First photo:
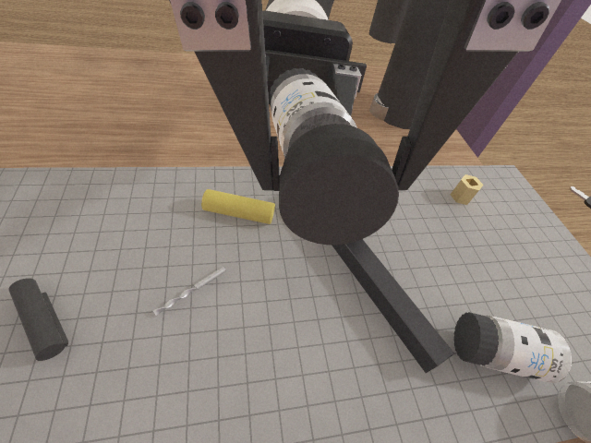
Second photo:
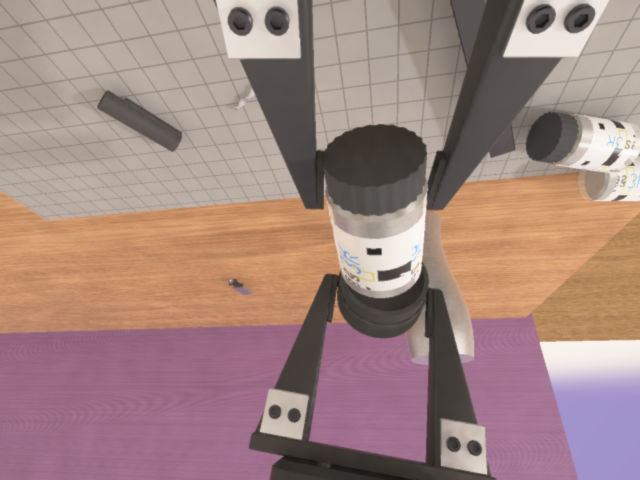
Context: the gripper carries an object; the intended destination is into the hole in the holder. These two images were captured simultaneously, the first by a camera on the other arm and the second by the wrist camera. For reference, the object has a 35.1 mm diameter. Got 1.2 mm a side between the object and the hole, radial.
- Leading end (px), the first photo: [322, 147]
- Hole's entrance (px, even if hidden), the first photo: [331, 169]
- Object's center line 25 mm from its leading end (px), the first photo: [310, 124]
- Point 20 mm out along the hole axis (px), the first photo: [327, 144]
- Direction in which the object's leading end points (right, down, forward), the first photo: [0.18, 0.64, -0.74]
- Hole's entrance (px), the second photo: [384, 275]
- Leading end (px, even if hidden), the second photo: [380, 266]
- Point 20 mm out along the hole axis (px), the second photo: [390, 251]
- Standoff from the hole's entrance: 12 mm
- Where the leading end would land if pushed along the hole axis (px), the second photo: [377, 280]
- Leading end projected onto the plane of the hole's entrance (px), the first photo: [324, 162]
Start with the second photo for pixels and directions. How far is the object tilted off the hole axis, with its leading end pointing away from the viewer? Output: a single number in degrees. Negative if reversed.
-2
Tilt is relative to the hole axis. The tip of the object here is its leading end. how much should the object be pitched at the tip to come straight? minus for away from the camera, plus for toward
-2°
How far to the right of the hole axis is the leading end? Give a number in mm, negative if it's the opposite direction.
-3
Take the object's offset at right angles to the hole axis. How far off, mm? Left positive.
3 mm
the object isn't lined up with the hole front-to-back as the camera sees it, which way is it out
forward, toward the camera
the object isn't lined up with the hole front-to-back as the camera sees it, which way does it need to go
back, away from the camera
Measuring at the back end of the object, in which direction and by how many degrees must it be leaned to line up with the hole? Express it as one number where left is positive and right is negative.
-9°
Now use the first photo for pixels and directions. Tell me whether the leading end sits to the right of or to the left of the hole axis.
Left
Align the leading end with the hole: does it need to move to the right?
Yes
